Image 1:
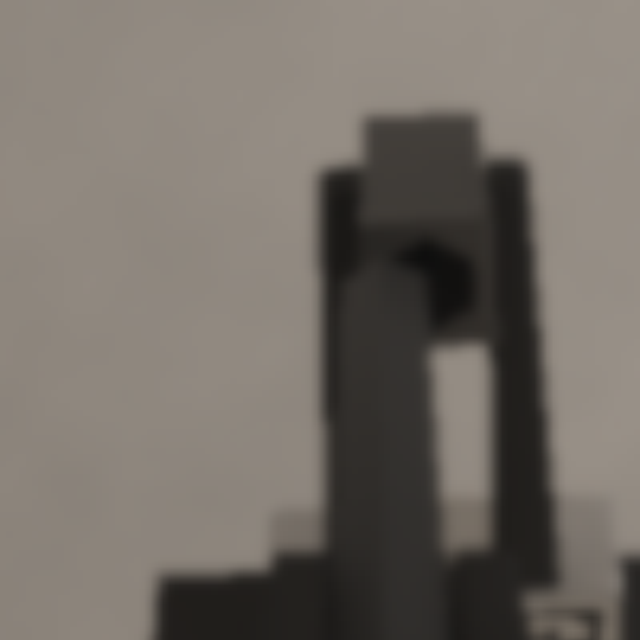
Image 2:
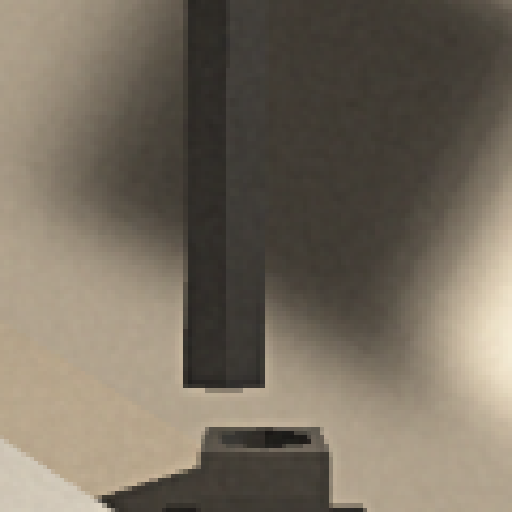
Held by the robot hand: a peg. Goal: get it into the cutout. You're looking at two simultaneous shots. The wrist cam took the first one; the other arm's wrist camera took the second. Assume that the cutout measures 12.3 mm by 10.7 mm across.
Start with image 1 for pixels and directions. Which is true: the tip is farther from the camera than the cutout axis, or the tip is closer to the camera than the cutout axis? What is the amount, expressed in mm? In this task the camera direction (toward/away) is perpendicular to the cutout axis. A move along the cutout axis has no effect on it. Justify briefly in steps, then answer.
Image 1: tip at (385, 301), cutout at (428, 286)
Image 2: tip at (223, 385), cutout at (264, 438)
Let g be the gap along the axis, d the offset away from image 1's camera, and s the offset to the right in image 1
s ≈ -4.8 mm
In image 1 it looks 1.5 mm out along the axis: 0.42 g + 0.91 d + 0.02 s = 1.5
In image 2 it looks 6.2 mm out along the axis: 0.98 g - 0.19 d = 6.2
Solving: g = 6.1 mm, d = -1.1 mm
Answer: 1.1 mm closer
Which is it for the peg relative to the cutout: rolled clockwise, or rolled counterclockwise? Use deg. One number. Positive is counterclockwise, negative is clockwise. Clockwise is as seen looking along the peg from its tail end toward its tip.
4
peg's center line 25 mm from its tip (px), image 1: (387, 402)
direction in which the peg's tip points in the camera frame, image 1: [0.02, -0.41, 0.91]
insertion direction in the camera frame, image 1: [0.03, -0.44, 0.90]
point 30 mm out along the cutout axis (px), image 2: (264, 179)
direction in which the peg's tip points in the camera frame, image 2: [-0.01, 1.00, 0.06]
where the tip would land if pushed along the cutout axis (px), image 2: (223, 436)
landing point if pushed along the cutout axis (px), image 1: (385, 278)
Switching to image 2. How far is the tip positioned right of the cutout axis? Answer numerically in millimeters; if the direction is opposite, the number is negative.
-4.8
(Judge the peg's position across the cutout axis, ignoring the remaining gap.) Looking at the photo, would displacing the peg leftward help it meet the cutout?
No
